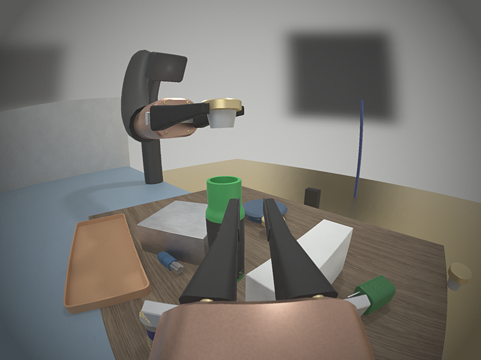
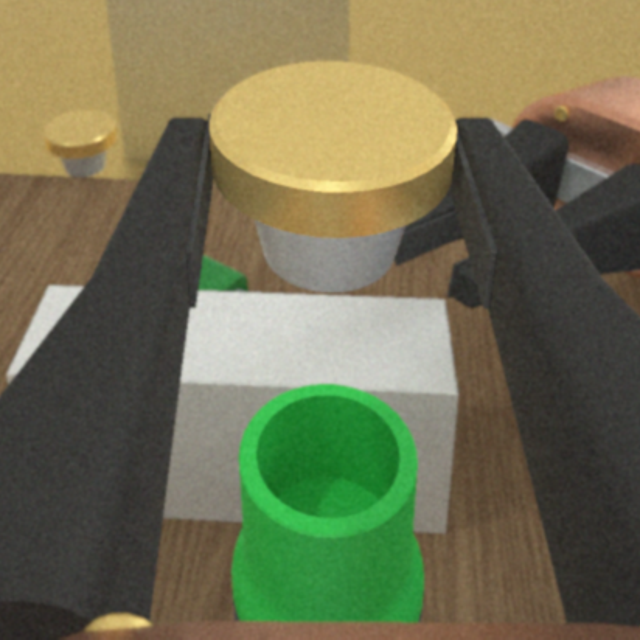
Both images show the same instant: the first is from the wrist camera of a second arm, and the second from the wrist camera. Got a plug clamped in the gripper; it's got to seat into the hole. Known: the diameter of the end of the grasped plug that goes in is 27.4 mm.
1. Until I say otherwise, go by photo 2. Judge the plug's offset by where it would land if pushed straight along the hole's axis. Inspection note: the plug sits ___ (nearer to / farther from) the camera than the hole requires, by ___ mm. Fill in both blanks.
Nearer to, 1 mm

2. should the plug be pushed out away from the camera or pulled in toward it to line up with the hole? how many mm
pushed out away from the camera, 1 mm

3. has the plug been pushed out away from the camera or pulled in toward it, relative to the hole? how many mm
pulled in toward the camera, 1 mm
